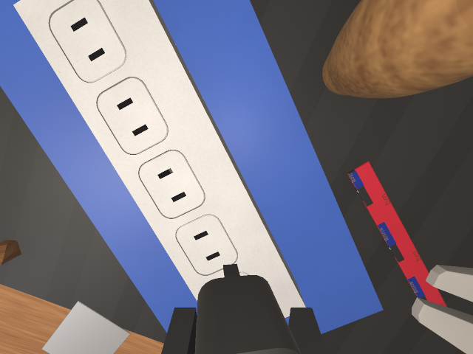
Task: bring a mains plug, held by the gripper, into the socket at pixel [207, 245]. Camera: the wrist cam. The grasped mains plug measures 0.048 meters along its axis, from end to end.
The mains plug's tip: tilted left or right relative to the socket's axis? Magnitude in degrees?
Left, 8.2°

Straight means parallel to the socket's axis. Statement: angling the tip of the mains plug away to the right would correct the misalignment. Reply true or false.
true

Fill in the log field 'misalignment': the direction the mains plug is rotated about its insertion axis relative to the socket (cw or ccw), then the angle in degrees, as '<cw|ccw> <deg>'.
cw 26.3

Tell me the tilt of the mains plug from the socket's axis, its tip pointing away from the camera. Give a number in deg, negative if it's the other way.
4.5

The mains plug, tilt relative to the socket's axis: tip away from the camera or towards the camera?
Away

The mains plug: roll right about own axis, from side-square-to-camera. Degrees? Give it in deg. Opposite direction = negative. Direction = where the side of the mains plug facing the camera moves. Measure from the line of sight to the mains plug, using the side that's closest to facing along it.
8.8

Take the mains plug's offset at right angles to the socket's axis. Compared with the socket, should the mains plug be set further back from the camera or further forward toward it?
Further forward

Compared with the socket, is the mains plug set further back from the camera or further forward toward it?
Further back
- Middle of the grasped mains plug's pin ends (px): [230, 278]
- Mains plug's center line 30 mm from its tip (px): [240, 335]
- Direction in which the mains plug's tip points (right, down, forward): [-0.14, -0.15, 0.98]
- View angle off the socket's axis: 30.2°

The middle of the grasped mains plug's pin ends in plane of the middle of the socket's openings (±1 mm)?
No
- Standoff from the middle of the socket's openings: 12.2 mm
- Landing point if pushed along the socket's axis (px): [231, 262]
